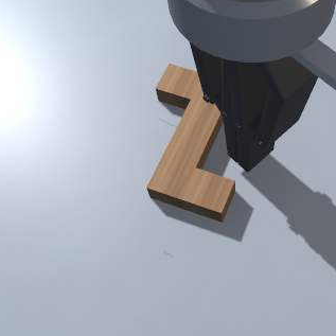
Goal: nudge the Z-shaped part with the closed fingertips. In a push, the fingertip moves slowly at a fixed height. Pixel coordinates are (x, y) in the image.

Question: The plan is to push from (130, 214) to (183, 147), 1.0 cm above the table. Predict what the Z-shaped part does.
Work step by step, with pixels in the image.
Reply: In the image, it goes mostly up.
The center of mass is at (194, 138).
The push's line passes through the center of mass.
Pushing up, through the center of mass, slides it with almost no turn.
Answer: It slides along with almost no turn.
